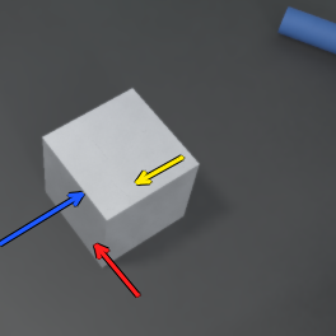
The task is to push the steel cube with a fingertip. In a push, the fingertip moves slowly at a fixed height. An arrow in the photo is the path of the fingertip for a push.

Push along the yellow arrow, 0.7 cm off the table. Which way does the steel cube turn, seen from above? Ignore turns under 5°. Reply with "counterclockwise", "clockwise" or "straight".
straight
